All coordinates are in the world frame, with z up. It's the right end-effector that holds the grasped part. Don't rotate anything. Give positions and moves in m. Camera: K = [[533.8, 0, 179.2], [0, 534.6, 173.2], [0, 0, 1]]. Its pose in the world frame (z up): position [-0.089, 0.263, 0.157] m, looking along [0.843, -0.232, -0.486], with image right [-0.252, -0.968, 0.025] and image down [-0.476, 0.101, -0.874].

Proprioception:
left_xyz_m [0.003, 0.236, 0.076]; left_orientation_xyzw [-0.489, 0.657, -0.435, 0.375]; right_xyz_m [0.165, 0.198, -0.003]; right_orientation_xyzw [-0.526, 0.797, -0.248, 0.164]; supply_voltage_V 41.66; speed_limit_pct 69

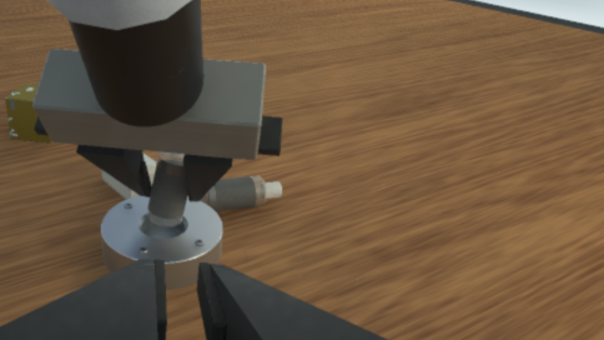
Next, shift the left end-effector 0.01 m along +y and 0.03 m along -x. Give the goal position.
[-0.027, 0.246, 0.076]
